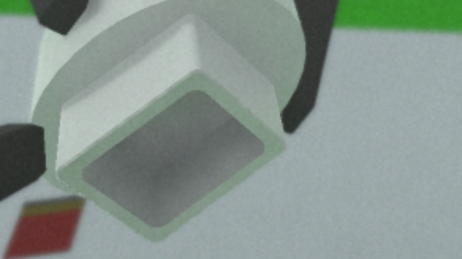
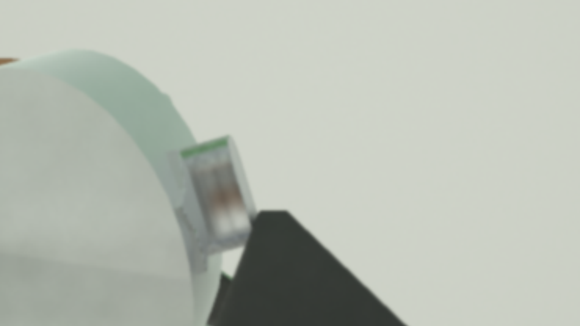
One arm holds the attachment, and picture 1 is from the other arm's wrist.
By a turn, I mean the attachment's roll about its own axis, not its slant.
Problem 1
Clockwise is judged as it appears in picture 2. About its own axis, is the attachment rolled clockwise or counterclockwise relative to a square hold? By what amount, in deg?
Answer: counterclockwise, 16.6°
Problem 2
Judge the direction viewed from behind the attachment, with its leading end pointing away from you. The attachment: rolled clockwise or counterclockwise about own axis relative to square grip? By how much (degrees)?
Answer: counterclockwise, 16.6°
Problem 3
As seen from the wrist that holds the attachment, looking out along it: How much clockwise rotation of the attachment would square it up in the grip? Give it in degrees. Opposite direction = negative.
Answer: 16.6
